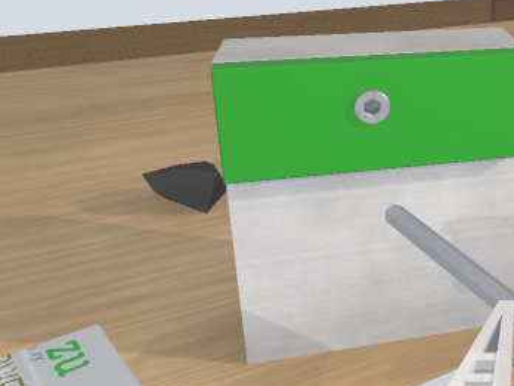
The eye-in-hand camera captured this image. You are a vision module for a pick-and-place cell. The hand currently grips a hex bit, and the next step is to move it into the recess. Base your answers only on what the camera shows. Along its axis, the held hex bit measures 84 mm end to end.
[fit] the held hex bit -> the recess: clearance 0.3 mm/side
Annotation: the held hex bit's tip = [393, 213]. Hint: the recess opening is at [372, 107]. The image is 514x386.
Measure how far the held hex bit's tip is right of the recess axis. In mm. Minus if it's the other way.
-0.7

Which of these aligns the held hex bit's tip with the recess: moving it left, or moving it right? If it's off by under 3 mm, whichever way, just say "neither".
neither

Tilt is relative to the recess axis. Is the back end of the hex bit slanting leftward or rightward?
It slants rightward.

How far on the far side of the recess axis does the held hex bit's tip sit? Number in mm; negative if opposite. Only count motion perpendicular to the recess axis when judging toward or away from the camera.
0.5

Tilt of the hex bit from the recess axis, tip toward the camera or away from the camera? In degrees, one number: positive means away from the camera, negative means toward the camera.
-4.6

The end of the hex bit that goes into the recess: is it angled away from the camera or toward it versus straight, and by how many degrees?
Toward the camera, 4.6°

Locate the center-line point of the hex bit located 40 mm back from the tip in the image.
[479, 281]

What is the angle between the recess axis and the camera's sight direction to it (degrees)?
17.4°

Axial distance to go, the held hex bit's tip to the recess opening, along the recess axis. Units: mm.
89.2 mm

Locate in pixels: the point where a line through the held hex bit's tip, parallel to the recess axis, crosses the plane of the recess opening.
[370, 109]

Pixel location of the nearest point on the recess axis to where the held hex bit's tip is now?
[395, 210]
